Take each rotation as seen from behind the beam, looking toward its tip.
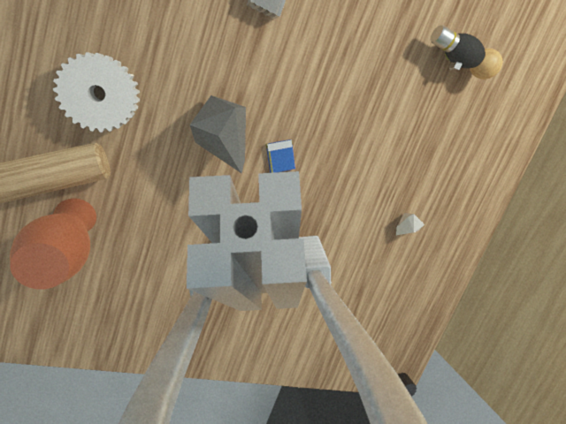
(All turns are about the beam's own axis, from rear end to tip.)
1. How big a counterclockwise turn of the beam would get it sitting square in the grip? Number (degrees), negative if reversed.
2.3

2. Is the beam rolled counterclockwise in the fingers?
No
